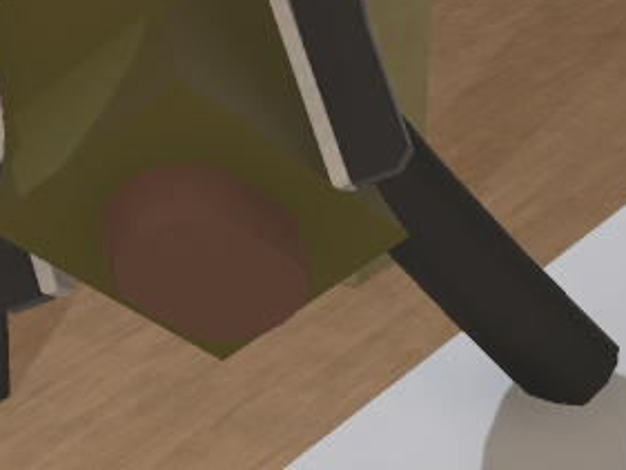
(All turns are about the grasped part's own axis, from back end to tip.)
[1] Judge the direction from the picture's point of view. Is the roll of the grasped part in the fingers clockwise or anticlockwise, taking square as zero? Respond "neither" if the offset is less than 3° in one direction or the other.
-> Anticlockwise
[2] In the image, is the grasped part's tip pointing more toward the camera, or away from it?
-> Toward
